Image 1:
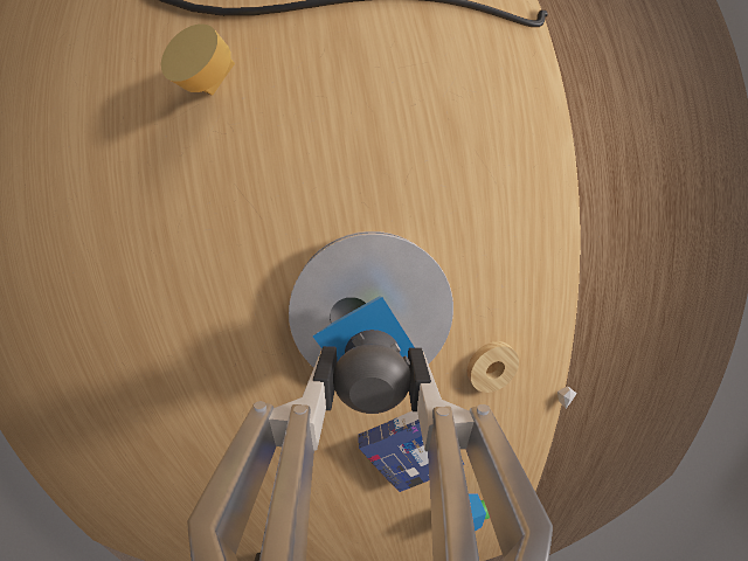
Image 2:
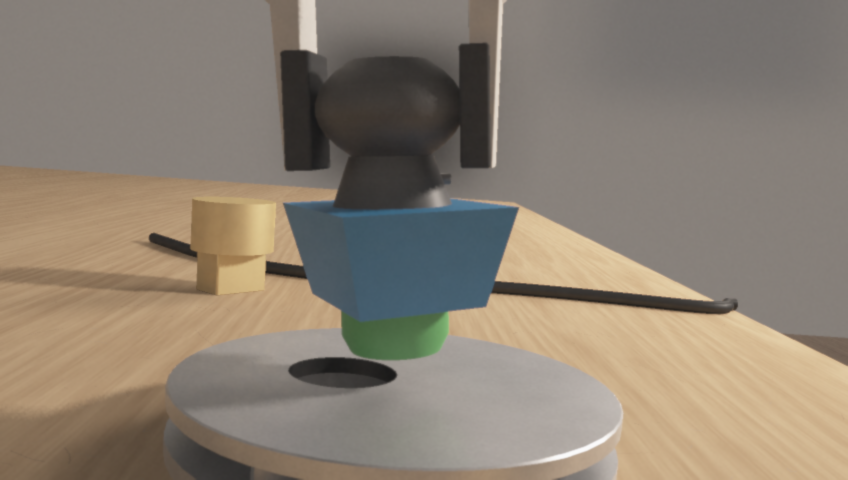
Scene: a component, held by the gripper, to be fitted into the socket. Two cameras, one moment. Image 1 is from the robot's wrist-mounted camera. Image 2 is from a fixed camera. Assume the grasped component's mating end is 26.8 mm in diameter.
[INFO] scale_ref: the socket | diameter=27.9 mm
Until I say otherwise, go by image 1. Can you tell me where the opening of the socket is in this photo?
(350, 317)

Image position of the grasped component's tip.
(372, 325)

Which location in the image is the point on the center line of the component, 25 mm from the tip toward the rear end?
(372, 344)

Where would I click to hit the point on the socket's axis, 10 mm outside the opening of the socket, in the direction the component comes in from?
(351, 323)

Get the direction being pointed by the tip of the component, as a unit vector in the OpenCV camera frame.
[0.00, -0.29, 0.96]

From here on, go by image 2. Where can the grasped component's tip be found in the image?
(395, 348)

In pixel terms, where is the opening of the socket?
(343, 371)

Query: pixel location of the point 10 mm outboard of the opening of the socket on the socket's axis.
(345, 333)

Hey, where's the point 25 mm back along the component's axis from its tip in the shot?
(393, 249)

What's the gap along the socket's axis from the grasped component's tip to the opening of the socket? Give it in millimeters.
8 mm

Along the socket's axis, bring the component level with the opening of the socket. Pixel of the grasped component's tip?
(393, 380)

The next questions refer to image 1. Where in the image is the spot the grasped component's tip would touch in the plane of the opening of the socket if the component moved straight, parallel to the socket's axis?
(371, 320)

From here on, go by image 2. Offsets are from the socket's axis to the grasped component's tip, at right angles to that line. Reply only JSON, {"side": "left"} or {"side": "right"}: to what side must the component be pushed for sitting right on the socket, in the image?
{"side": "left"}

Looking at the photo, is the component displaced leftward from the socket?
No

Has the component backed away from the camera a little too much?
No

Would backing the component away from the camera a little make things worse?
No

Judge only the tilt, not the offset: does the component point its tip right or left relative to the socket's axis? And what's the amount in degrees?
5.4° right
